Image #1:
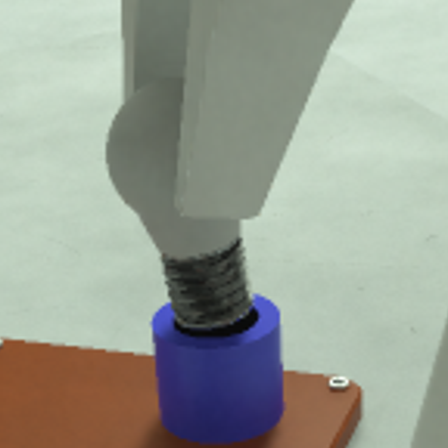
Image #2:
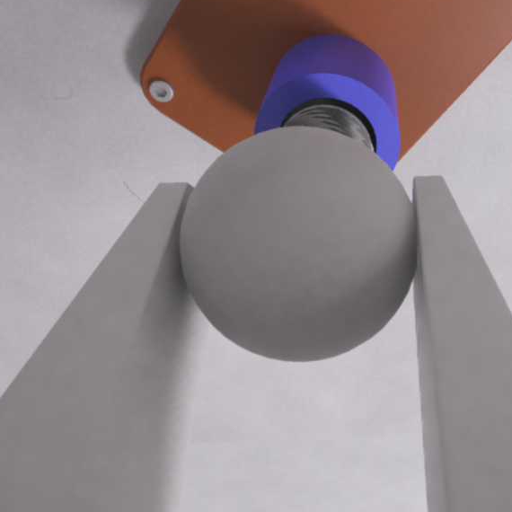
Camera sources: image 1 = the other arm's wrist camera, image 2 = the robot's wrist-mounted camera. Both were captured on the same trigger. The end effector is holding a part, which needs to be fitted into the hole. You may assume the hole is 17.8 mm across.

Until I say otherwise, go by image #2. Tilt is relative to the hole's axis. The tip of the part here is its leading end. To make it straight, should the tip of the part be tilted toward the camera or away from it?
The tip should be tilted 8° toward the camera.
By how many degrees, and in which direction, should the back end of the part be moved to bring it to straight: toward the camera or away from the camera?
8°, away from the camera
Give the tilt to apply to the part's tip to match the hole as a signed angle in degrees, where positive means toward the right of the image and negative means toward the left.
-2°
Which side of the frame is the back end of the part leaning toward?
Left
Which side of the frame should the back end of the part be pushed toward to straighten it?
Right
